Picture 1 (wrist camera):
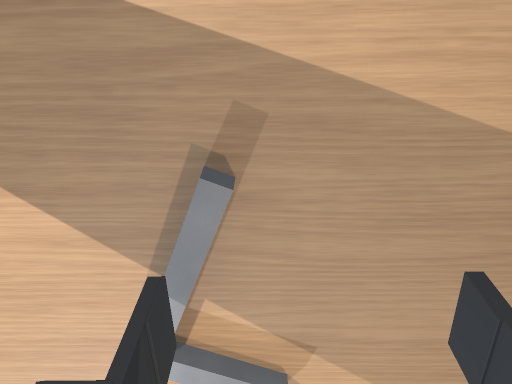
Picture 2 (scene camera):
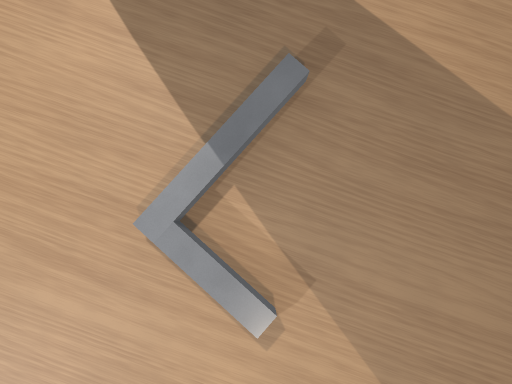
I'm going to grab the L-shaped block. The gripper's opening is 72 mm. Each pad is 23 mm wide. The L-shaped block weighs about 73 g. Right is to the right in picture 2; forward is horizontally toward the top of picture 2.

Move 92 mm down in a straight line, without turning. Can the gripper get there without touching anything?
Yes.
